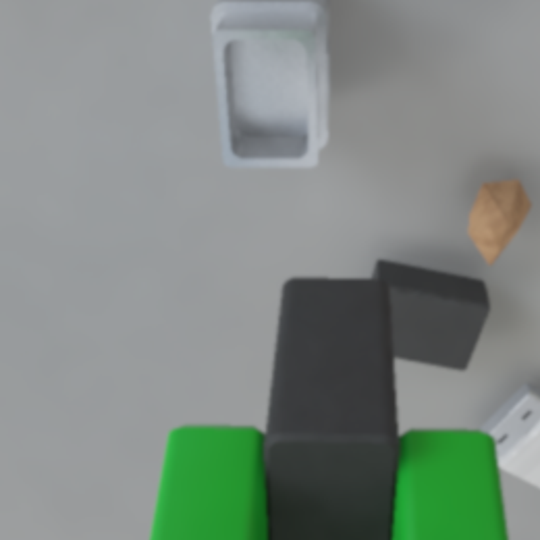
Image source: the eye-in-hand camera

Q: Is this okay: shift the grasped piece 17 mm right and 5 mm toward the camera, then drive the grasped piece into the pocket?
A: Not yet. That move goes the wrong way. Shift the grasped piece 17 mm left and 5 mm toward the camera. Then slide it straight in.
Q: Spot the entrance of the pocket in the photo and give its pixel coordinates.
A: (267, 101)
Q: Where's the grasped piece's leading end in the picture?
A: (334, 346)
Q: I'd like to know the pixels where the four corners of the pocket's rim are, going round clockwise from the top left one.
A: (221, 39), (306, 39), (309, 159), (231, 159)
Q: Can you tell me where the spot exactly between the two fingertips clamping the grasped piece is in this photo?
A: (331, 468)
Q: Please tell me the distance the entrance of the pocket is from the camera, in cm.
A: 20.6 cm
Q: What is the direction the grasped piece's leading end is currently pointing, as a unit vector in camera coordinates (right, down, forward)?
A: [0.00, -0.56, 0.83]
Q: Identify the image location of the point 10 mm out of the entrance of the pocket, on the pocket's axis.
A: (263, 119)
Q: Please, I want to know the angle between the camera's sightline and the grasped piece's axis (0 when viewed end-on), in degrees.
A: 37.5 deg
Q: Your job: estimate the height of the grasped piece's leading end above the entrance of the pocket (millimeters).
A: 79 mm
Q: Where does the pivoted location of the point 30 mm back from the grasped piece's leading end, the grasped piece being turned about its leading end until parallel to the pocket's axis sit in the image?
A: (331, 491)
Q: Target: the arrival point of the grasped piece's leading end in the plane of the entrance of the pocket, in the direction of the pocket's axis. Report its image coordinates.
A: (340, 133)
